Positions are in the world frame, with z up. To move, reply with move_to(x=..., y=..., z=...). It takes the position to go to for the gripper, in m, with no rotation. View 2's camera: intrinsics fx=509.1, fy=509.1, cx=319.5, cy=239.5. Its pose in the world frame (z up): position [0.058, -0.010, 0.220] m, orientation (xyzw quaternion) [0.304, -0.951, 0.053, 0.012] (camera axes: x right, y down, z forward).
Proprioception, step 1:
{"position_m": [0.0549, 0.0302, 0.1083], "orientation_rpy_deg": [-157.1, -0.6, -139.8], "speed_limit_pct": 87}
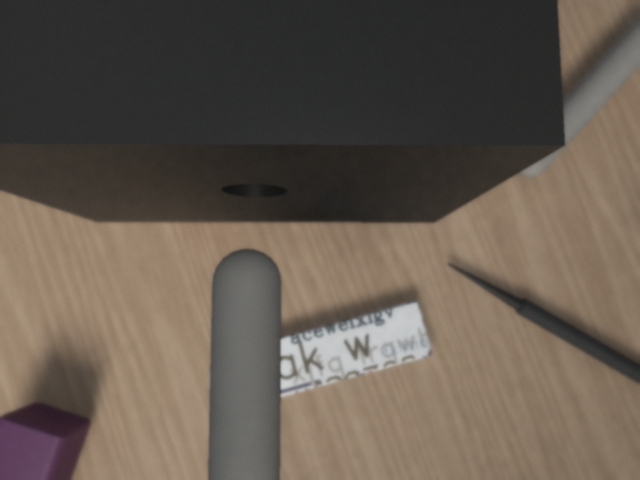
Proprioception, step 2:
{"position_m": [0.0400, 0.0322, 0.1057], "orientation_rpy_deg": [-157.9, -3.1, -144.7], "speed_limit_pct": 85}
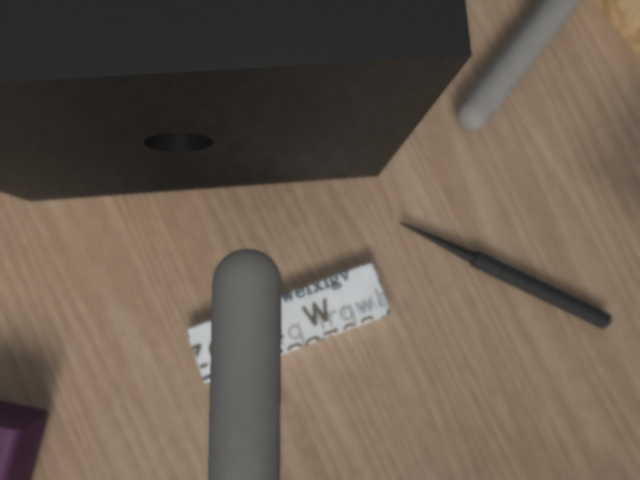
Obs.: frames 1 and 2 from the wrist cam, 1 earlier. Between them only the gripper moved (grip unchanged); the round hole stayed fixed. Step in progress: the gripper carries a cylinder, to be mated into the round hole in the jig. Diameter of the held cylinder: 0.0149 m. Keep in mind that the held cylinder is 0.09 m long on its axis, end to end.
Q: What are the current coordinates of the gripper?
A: [0.0400, 0.0322, 0.1057]
